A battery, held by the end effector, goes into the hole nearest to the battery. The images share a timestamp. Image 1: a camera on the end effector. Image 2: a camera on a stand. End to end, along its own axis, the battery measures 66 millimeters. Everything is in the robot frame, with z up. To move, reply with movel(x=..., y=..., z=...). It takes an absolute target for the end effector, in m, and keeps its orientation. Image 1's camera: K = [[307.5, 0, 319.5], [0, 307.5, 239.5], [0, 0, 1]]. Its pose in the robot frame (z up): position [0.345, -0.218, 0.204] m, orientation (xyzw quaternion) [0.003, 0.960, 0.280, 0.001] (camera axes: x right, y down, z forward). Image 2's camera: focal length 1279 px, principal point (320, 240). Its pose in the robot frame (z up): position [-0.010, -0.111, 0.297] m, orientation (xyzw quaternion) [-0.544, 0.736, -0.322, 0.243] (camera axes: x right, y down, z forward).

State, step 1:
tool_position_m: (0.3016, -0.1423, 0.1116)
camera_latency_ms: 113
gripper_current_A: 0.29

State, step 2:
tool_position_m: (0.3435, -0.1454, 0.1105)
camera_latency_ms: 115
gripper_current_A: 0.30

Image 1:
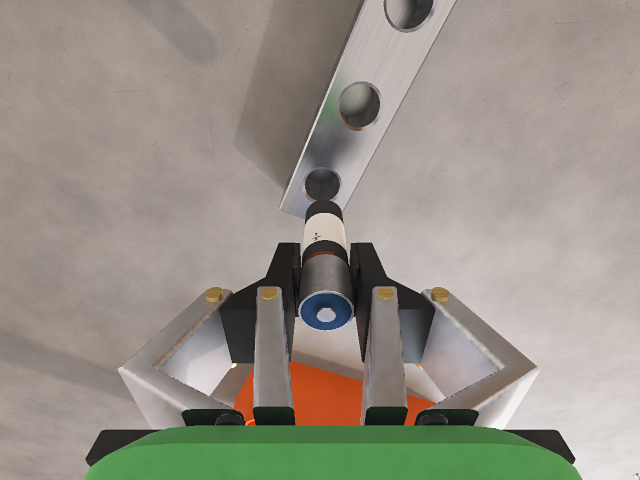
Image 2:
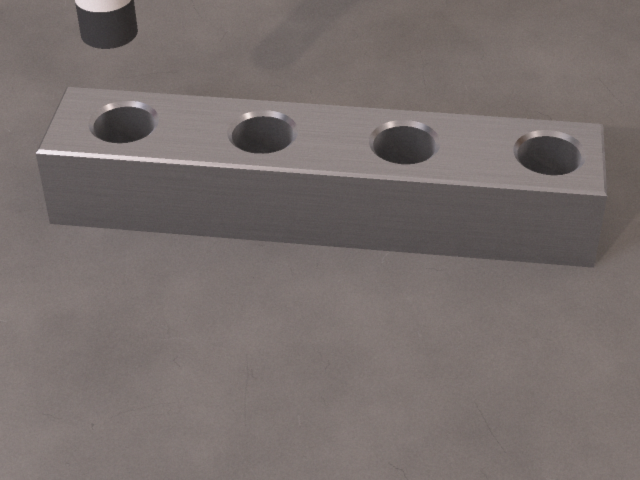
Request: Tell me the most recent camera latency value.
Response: 115 ms
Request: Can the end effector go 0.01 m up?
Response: movel(x=0.3435, y=-0.1454, z=0.1205)
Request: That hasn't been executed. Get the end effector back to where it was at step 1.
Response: movel(x=0.3016, y=-0.1423, z=0.1116)
